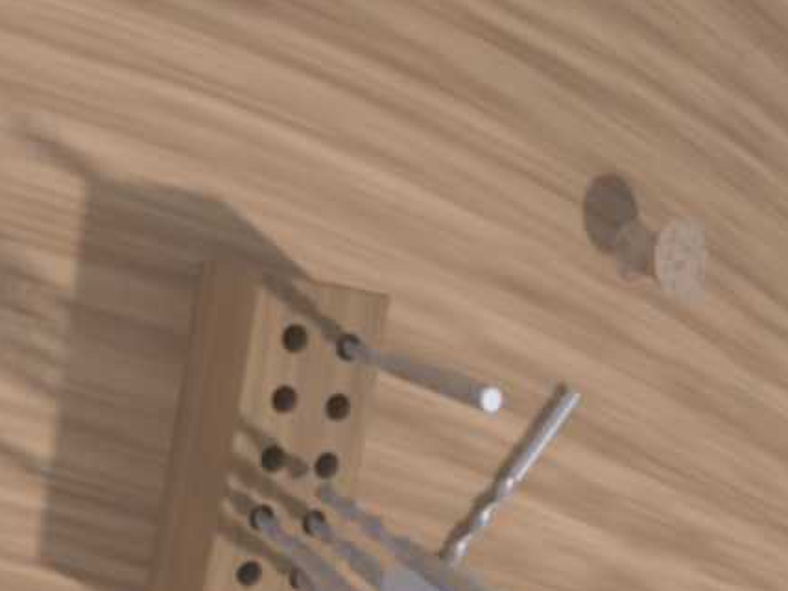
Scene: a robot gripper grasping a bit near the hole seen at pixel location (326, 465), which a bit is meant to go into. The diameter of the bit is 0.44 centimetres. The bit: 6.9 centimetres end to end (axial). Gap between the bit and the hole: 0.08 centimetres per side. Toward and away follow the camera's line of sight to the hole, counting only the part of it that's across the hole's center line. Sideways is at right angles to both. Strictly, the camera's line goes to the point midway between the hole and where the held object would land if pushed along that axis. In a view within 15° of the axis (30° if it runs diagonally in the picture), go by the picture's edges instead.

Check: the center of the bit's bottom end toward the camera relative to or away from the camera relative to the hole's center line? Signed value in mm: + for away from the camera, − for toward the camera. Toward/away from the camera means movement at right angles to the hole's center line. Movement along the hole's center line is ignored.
-0.5
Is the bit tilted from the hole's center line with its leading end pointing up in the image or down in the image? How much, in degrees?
0°
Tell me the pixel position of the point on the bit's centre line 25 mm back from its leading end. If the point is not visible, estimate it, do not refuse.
[377, 528]
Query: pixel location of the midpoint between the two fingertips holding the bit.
[415, 576]
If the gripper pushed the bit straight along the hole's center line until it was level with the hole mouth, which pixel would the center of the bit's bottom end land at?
[313, 482]
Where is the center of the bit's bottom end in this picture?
[322, 488]
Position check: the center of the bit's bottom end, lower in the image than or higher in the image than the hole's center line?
Lower
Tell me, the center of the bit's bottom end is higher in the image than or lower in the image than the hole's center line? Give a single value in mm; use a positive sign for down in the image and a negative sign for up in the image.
+4.3
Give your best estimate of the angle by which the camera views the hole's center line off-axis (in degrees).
29
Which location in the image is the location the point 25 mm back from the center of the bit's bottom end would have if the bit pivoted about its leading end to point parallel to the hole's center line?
[377, 528]
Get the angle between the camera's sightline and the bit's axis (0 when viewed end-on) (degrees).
30
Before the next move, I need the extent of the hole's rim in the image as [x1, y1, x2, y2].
[313, 451, 339, 479]
